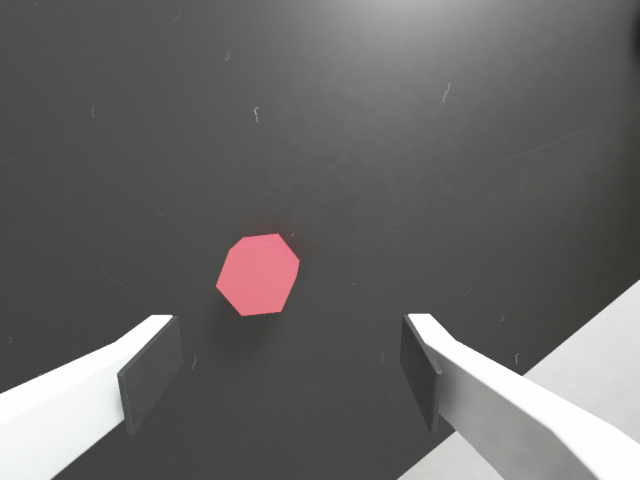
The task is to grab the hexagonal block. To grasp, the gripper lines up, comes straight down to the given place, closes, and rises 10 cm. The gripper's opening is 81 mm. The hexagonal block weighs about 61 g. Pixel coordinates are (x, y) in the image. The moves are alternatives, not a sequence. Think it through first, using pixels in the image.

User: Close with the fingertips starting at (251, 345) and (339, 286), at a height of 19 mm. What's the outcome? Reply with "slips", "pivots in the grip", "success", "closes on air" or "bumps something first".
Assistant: Way in: clear.
Between the pads: nothing. They close 5 mm to the side of it.
Answer: closes on air

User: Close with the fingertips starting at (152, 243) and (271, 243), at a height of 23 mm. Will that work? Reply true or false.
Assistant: Way in: a finger hits the hexagonal block at (268, 245).
Answer: false

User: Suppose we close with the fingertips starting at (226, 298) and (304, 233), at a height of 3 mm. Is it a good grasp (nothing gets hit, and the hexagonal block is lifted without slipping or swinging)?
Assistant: Way in: clear.
The fingers overlap it by 34 mm from their tips.
Width at the pads: 47 mm
Once gripped, the pads press on it head-on.
Weight: about 61 g
Center of mass: (260, 272), 1 mm horizontally from the middle of where it's gripped
The pads can hold that.
Answer: Yes.

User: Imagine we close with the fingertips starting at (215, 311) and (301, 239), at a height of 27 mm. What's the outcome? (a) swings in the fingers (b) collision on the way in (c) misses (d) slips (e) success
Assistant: Way in: clear.
The fingers overlap it by 10 mm from their tips.
Width at the pads: 46 mm
Once gripped, the pads press on it head-on.
Weight: about 61 g
Center of mass: (260, 272), 1 mm horizontally from the middle of where it's gripped
The pads can hold that.
Answer: e

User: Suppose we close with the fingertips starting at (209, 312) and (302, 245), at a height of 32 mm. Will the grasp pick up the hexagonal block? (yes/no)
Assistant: Way in: clear.
The fingers overlap it by 5 mm from their tips.
Width at the pads: 45 mm
Once gripped, the pads press on it head-on.
Weight: about 61 g
Center of mass: (260, 272), 1 mm horizontally from the middle of where it's gripped
The pads can hold that.
Answer: yes
